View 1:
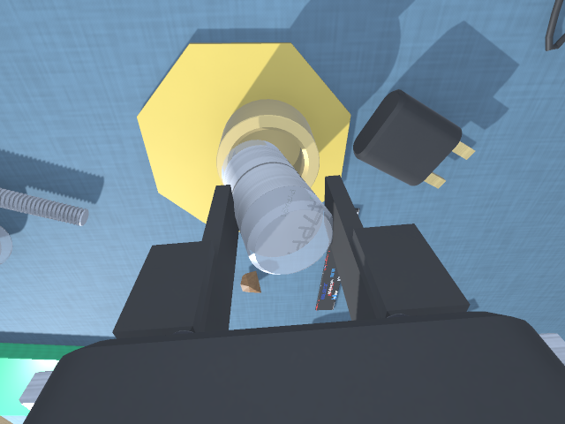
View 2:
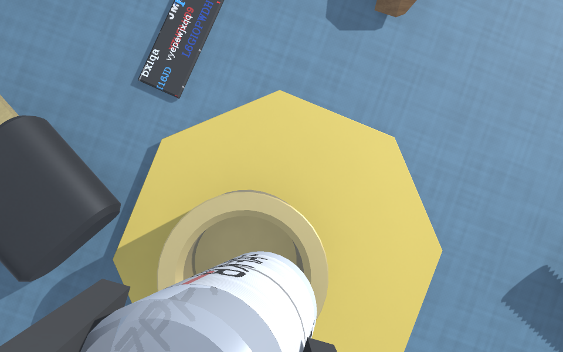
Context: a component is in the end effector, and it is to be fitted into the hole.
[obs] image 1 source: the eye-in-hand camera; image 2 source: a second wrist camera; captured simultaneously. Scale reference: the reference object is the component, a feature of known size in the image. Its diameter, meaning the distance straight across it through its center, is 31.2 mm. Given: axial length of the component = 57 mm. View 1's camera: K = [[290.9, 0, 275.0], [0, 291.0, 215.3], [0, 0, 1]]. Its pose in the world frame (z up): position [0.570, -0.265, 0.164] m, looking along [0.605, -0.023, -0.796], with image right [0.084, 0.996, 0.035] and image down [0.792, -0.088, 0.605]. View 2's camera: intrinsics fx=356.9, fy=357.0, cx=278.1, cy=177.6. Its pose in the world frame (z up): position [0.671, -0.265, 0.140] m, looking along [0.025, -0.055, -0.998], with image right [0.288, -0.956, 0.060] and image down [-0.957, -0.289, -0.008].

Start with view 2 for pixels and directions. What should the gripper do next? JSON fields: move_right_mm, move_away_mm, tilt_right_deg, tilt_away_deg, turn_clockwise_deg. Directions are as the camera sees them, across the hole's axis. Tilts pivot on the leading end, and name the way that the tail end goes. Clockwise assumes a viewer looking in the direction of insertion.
{"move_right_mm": -5.9, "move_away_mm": -5.5, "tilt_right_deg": 15, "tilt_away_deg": 4, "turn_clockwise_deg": 0}
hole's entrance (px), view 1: (268, 166)
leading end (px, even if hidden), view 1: (253, 169)
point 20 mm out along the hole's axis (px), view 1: (269, 187)
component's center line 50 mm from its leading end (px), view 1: (287, 231)
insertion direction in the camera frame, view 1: [-0.04, -0.60, 0.80]
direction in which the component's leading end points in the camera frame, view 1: [-0.30, -0.55, 0.78]
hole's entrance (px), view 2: (243, 277)
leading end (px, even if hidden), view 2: (262, 305)
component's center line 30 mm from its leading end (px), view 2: (227, 346)
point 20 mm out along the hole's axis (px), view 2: (240, 299)
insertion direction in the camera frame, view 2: [-0.06, 0.01, 1.00]
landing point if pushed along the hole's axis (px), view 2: (262, 296)
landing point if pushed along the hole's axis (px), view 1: (253, 161)
